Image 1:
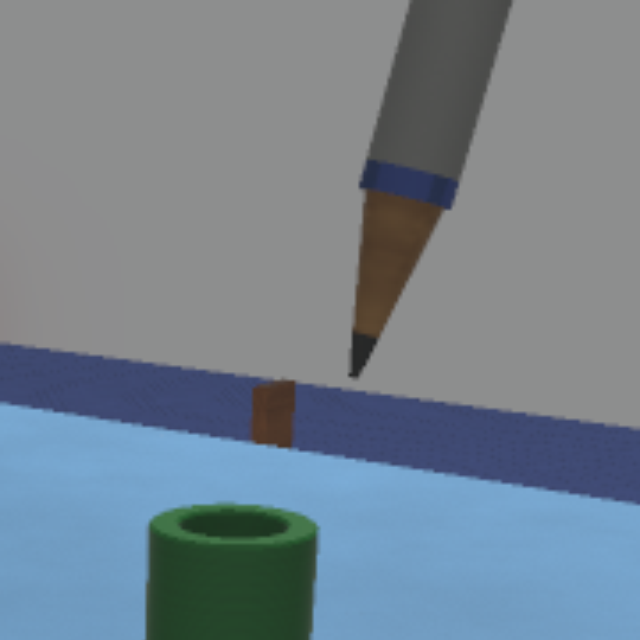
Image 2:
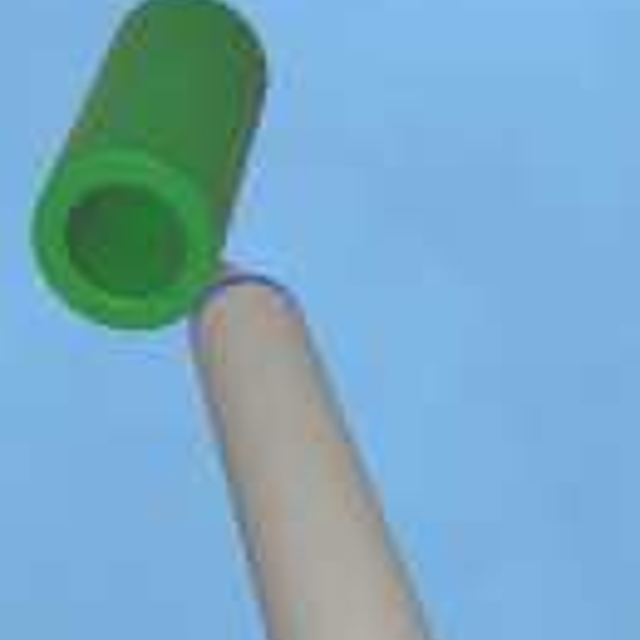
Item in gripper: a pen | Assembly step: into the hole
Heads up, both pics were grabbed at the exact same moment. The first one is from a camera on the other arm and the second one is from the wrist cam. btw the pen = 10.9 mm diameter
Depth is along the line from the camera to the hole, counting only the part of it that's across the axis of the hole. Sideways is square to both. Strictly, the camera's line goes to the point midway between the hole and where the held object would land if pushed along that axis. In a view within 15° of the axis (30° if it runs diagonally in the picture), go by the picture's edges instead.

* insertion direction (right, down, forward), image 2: [0.00, -0.61, 0.79]
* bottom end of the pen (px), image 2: (225, 267)
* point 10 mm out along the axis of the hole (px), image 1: (237, 440)
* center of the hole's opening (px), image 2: (125, 245)
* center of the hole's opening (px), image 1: (233, 523)

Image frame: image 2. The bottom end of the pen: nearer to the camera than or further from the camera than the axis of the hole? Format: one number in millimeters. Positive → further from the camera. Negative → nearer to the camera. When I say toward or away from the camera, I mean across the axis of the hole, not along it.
-9.3

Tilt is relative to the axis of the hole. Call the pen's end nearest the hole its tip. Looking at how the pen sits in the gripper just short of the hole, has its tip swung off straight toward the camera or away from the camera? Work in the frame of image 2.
Its tip has swung 10.5° away from the camera.

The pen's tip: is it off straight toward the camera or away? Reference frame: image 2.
Away, by 10.5°.
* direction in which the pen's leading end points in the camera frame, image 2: [-0.21, -0.50, 0.84]
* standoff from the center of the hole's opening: 16.7 mm
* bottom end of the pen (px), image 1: (353, 378)
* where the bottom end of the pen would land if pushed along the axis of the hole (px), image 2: (243, 204)
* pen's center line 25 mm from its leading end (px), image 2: (252, 346)
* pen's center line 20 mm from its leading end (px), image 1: (403, 203)
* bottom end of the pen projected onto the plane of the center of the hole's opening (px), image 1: (343, 517)

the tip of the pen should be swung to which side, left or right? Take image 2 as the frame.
right

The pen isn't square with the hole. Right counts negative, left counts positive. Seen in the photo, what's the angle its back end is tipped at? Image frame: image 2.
-9.1°

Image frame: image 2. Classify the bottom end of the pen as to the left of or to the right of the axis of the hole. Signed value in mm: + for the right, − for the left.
10.5

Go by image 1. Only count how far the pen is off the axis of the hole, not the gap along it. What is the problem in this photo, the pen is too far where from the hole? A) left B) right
B

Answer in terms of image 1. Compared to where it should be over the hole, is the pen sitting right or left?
right

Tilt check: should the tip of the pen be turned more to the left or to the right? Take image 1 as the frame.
right

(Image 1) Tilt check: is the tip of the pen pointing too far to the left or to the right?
left
